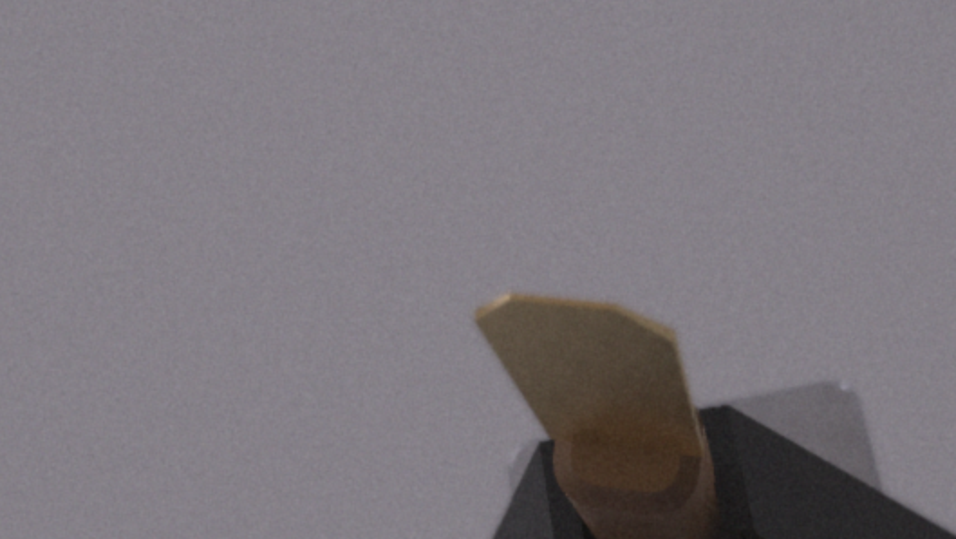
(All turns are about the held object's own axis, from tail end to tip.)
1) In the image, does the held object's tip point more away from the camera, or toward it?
toward
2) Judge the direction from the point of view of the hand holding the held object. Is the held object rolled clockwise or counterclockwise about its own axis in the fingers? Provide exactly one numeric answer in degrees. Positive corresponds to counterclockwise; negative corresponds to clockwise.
18
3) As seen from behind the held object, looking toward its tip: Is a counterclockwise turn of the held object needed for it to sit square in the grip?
no
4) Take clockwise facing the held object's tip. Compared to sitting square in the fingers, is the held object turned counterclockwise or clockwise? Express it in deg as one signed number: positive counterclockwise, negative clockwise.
-18
